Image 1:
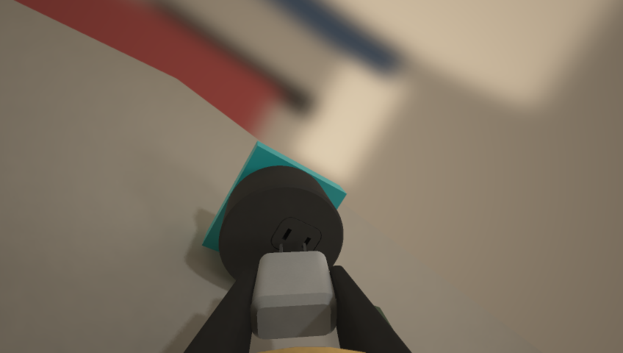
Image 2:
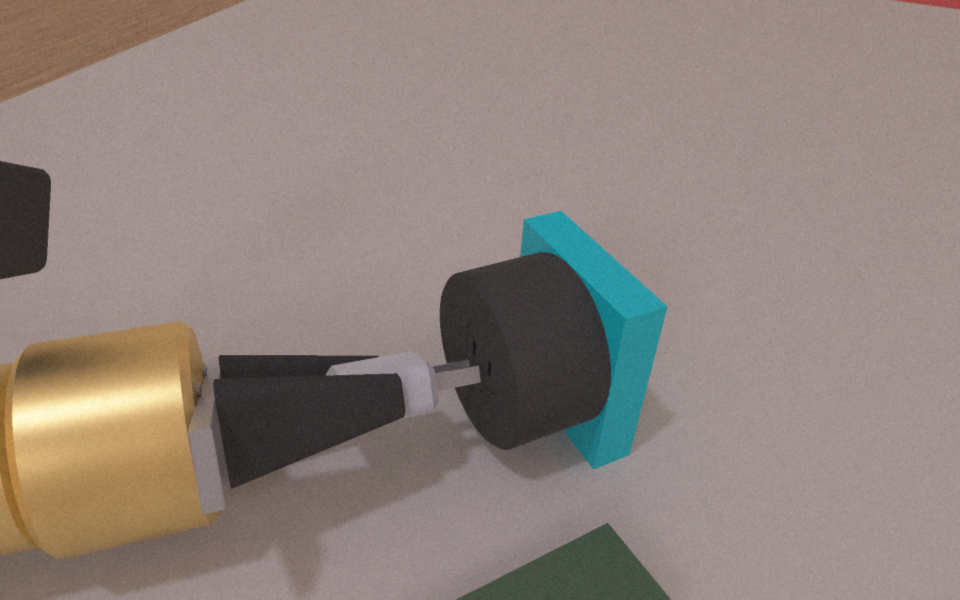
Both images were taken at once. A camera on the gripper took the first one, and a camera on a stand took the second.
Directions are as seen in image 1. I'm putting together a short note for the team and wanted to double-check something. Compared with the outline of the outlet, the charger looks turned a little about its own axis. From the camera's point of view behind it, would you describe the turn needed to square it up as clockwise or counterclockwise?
Clockwise
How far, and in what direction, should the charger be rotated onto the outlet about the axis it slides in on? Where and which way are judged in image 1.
31 degrees clockwise
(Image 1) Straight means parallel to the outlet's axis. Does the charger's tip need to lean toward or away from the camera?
It needs to lean toward the camera.
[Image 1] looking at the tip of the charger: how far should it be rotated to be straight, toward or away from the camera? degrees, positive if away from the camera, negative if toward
-6°
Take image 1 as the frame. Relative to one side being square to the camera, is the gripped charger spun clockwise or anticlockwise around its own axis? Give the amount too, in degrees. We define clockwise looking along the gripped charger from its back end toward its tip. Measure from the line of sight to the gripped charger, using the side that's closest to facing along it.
0°
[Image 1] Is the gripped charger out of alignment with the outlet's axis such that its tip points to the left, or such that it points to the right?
right
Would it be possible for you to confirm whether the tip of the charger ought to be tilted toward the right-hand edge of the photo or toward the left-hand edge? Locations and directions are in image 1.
It ought to be tilted toward the left-hand edge.
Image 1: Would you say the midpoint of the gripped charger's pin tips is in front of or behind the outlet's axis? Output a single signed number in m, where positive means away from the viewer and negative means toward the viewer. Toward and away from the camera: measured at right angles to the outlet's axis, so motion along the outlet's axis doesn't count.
0.004
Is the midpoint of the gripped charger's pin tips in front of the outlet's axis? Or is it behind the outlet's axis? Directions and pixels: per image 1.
behind
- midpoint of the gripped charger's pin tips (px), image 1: (292, 248)
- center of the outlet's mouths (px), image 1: (296, 238)
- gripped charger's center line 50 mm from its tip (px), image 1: (294, 314)
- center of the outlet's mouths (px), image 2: (481, 358)
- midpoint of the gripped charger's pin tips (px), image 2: (474, 370)
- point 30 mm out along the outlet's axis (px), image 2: (407, 381)
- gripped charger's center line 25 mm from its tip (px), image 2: (410, 382)
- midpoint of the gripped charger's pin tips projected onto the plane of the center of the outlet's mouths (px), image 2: (481, 368)
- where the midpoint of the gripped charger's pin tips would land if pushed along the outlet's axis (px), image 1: (292, 245)
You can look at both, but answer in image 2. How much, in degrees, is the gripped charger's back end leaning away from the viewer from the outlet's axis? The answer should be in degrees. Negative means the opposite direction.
5
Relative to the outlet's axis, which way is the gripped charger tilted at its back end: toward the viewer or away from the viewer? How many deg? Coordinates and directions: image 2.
away, 5°
